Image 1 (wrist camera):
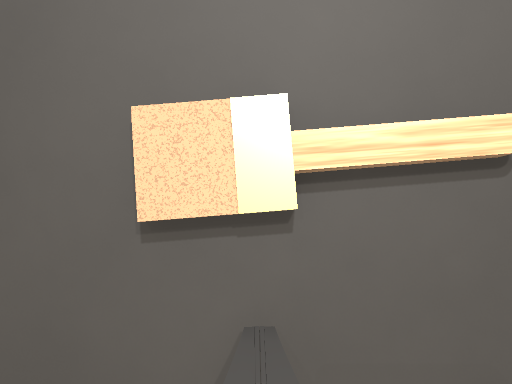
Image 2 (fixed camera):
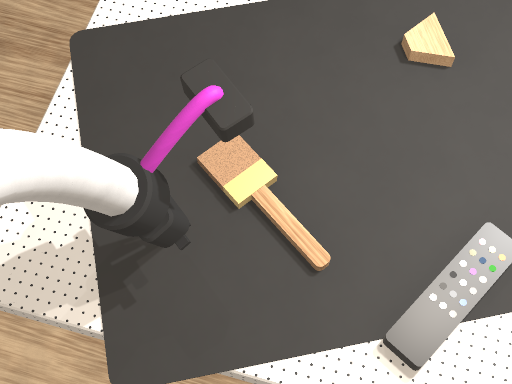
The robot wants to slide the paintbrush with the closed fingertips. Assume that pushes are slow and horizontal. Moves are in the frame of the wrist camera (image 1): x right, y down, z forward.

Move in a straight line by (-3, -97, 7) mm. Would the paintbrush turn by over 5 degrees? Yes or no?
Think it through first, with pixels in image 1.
The push goes from (259, 330) to (252, 119).
In image 1, it goes mostly up.
The center of mass is at (286, 153).
The push's line passes left of the center of mass.
Pushing up, left of the center of mass, turns it clockwise.
Answer: Yes
